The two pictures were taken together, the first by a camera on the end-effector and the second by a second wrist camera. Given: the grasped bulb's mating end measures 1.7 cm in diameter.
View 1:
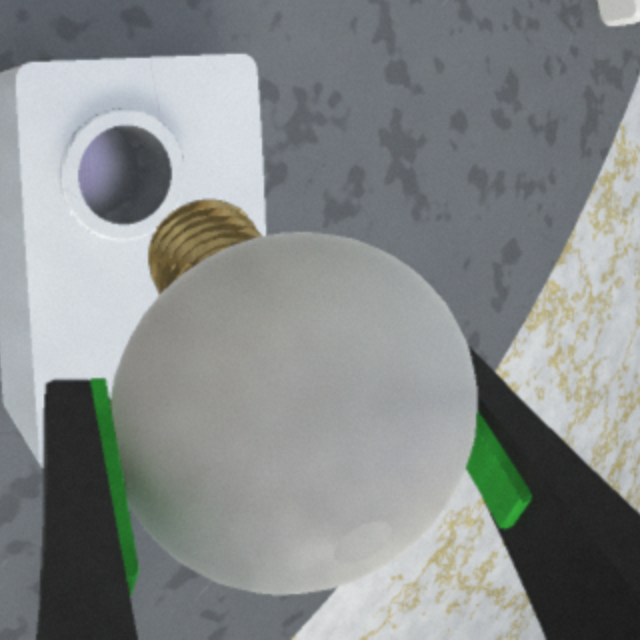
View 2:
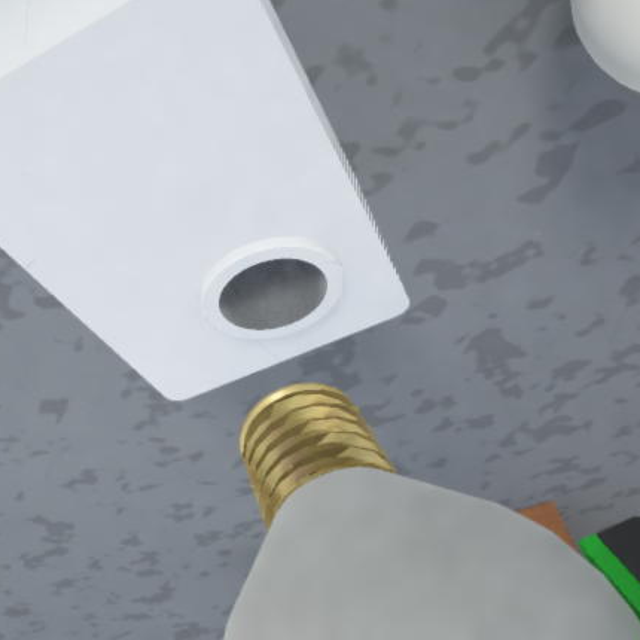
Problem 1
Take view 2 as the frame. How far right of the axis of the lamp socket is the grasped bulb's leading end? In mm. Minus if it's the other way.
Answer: -1.8
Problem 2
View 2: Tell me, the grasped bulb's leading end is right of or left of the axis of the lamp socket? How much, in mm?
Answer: 1.8 mm left
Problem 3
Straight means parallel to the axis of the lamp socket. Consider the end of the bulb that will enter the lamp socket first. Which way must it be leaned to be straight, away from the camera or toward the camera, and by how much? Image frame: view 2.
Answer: Toward the camera, 19°
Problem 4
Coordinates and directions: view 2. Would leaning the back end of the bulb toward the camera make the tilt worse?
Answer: Yes
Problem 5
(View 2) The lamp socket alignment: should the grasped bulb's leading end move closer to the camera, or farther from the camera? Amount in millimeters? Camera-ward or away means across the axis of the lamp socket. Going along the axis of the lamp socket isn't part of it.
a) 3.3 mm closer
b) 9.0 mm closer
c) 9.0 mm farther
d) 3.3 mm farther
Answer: c
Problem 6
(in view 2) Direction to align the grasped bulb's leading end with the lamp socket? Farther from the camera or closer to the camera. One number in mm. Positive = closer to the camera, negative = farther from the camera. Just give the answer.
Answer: -9.0
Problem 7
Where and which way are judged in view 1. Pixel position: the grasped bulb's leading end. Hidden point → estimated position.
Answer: [201, 248]
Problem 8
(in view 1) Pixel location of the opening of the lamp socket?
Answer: [126, 175]
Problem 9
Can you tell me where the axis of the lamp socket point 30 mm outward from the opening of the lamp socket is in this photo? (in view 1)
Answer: [199, 186]
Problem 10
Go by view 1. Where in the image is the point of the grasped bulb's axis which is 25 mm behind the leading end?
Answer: [253, 341]
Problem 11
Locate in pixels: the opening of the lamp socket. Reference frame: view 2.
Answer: [272, 296]
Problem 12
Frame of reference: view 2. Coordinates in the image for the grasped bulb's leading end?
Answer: [297, 431]
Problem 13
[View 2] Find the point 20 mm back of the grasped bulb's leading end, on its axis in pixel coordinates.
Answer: [352, 544]
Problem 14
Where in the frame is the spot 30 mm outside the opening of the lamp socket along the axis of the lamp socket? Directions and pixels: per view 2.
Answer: [317, 455]
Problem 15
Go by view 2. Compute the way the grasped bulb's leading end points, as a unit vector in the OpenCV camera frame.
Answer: [-0.12, -0.46, 0.88]
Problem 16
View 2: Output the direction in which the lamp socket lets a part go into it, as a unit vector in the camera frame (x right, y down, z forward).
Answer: [-0.10, -0.75, 0.66]
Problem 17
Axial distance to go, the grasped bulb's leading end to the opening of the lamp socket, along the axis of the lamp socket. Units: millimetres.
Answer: 30.4 mm
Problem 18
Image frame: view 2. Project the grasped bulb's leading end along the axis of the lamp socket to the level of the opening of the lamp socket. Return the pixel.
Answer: [253, 265]
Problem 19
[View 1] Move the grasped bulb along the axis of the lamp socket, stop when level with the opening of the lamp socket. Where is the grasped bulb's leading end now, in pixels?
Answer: [127, 224]
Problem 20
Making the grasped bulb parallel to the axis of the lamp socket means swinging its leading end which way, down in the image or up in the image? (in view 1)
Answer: down
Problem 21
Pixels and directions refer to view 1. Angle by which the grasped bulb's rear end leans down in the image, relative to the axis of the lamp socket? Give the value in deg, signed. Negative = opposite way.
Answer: 20
